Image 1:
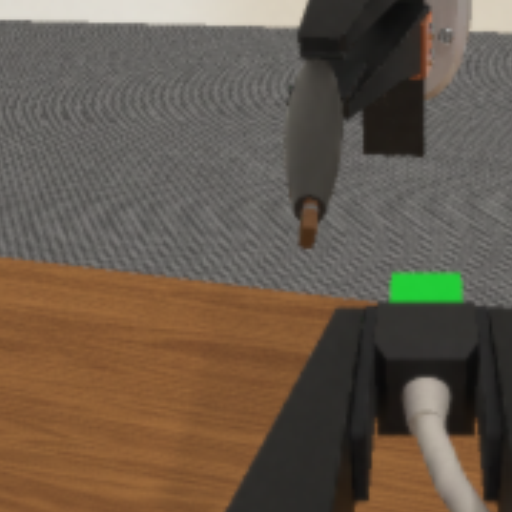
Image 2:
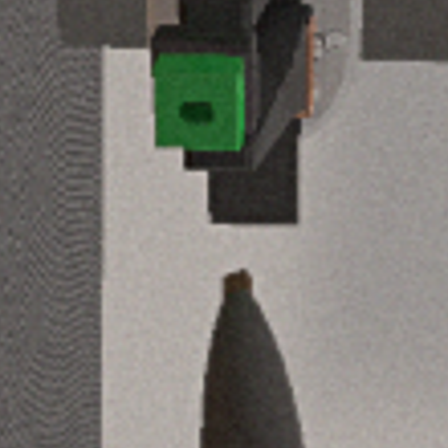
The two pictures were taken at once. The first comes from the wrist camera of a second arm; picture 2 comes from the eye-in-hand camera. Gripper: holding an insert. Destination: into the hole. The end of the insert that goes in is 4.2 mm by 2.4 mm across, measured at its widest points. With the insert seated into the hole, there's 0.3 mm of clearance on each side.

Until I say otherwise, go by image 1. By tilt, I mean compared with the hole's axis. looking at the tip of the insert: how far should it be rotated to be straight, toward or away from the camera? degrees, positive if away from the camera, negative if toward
-5°
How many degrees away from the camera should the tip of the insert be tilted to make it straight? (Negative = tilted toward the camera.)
-5°
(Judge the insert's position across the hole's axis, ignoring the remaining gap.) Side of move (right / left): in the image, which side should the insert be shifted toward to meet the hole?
Right
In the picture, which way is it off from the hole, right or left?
left
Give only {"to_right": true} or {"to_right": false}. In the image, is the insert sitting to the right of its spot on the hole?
{"to_right": false}
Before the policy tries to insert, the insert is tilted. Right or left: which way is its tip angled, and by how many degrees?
Right, 5 degrees
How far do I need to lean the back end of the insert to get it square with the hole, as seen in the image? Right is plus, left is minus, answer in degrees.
5°
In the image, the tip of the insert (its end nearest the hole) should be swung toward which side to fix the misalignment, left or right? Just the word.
left
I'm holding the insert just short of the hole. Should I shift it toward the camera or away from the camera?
I should shift it away from the camera.
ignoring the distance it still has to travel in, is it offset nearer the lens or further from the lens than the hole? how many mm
nearer the lens, 3 mm
